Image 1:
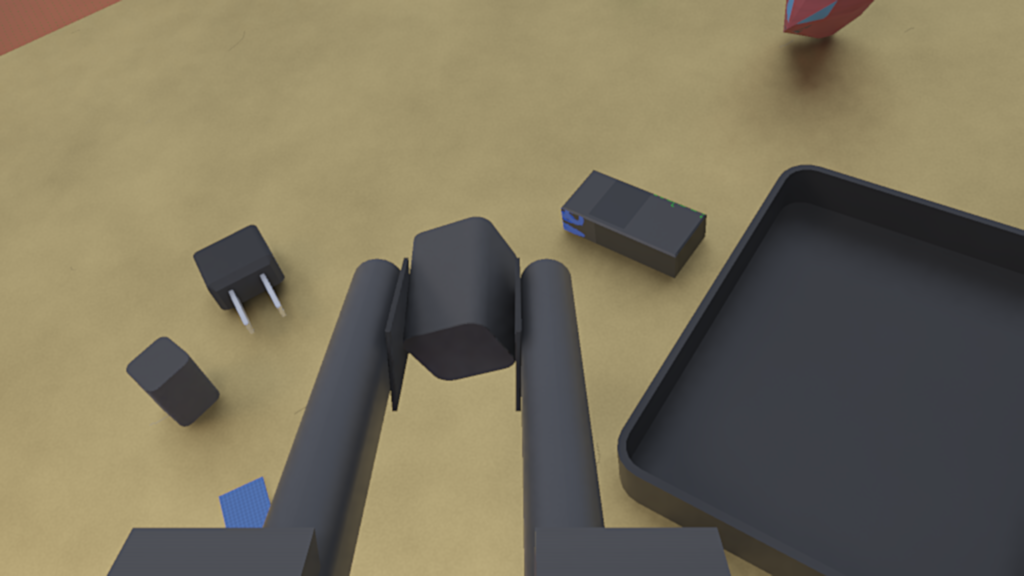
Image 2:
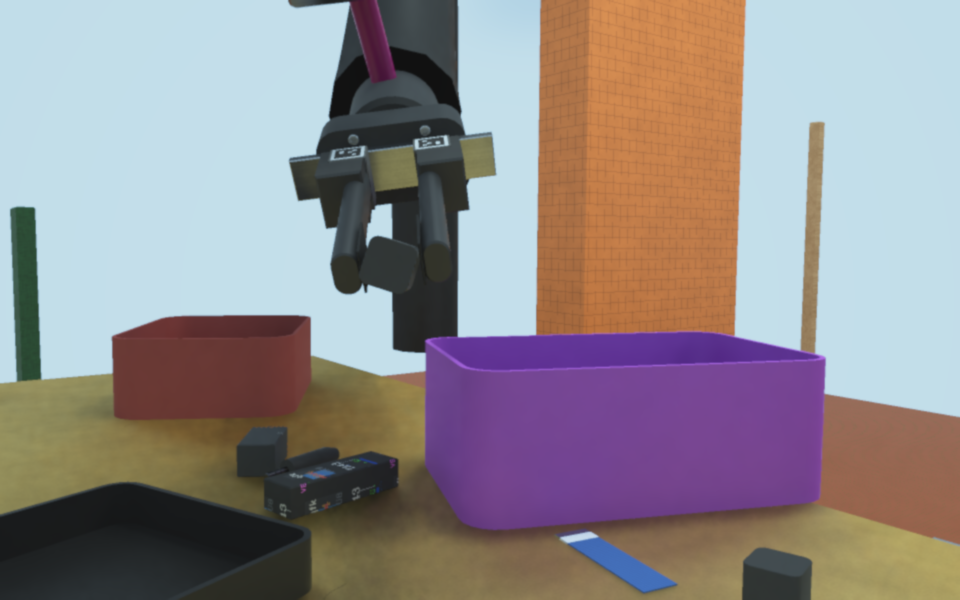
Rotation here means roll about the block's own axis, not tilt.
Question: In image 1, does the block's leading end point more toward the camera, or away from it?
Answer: away
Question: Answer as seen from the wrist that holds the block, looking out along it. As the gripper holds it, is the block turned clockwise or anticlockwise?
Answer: anticlockwise
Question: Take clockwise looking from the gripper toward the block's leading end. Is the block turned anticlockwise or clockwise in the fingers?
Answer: anticlockwise
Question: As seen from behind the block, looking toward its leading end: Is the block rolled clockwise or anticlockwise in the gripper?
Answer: anticlockwise
